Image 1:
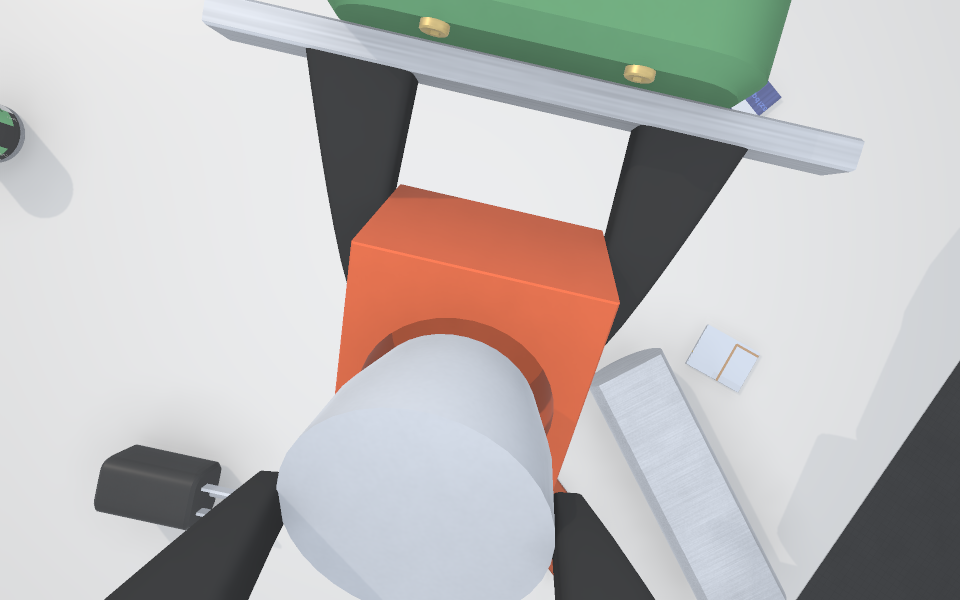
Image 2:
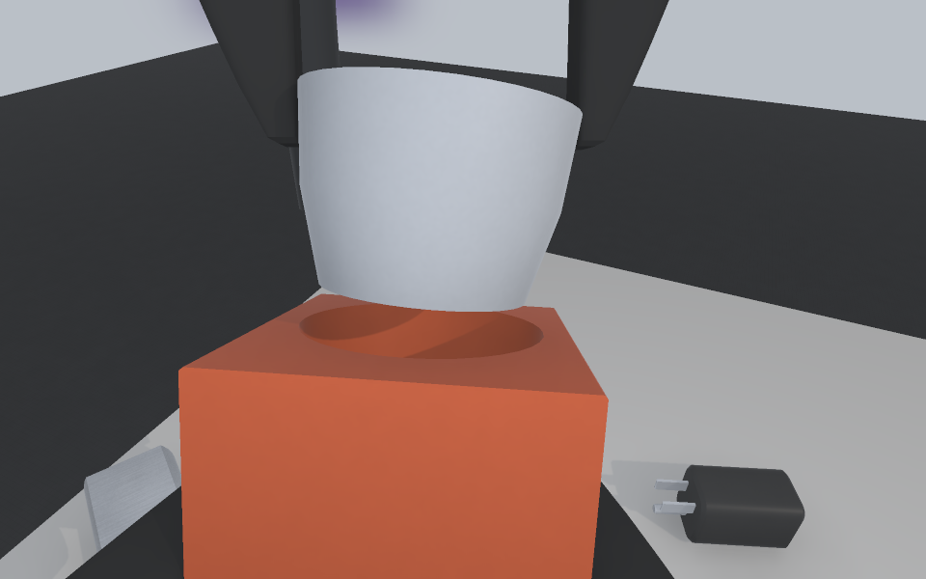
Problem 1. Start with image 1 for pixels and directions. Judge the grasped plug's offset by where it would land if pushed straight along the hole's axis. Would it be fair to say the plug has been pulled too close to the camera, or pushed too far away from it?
pulled
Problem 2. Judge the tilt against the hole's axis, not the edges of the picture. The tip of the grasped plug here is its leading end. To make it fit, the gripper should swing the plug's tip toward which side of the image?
Left
